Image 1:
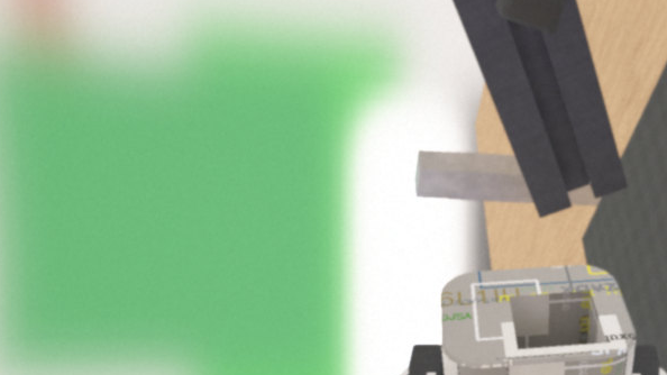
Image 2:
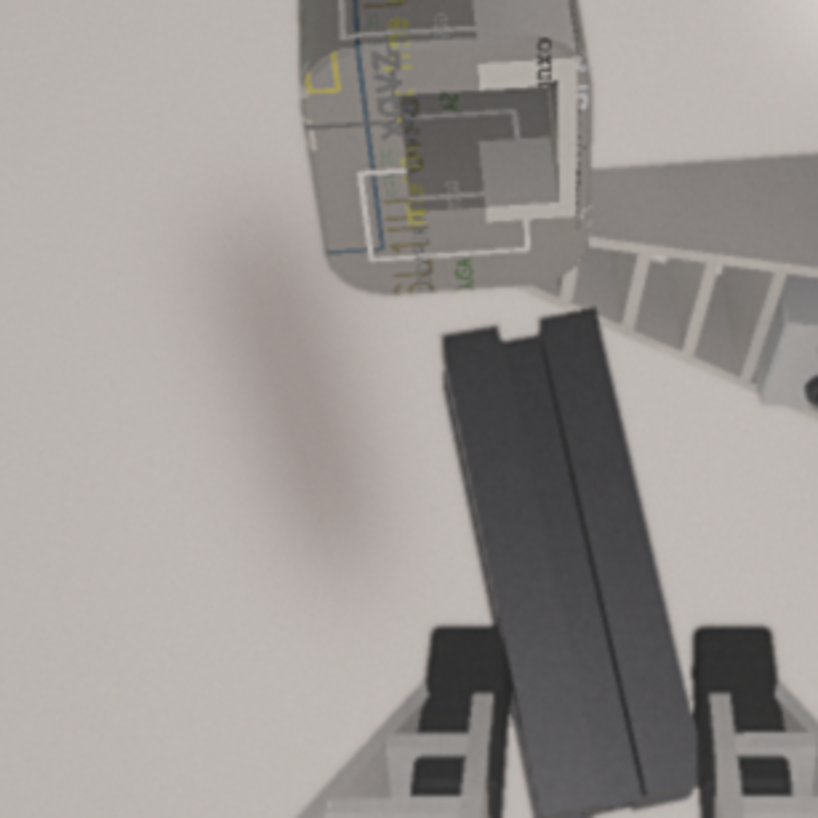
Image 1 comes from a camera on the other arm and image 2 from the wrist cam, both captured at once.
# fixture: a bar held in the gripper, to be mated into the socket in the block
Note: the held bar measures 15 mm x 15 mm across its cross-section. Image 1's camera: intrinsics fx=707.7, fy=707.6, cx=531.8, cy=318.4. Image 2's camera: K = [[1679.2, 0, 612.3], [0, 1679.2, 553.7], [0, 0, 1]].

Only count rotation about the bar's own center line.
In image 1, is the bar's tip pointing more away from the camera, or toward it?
away

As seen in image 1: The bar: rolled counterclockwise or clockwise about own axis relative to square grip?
clockwise
